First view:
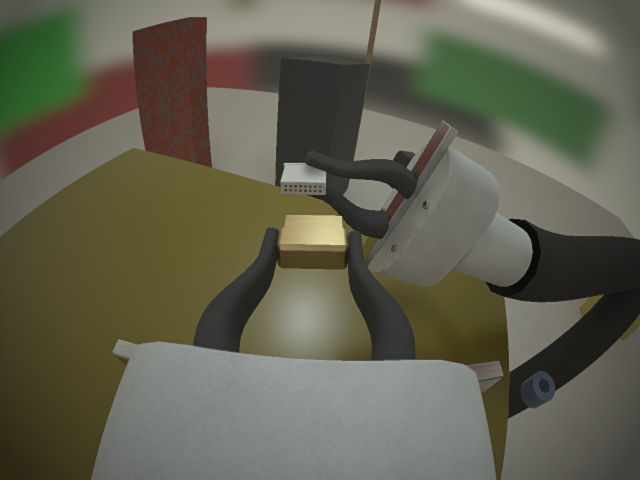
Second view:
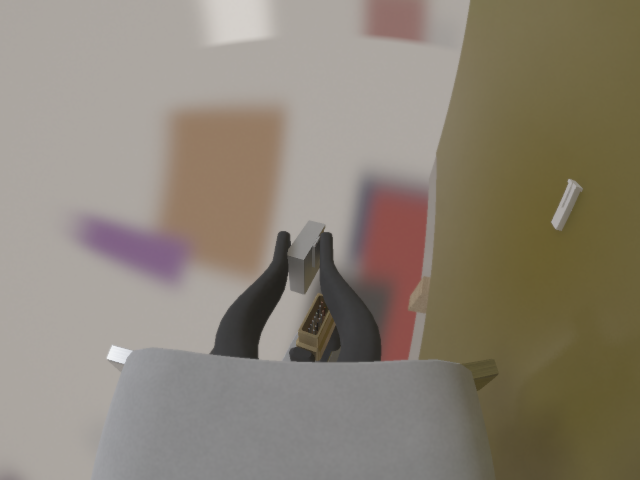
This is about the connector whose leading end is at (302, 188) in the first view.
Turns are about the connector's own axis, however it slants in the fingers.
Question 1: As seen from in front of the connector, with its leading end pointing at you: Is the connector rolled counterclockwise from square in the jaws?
Yes
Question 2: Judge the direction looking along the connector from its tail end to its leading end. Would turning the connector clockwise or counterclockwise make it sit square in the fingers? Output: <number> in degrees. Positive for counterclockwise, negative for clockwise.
20
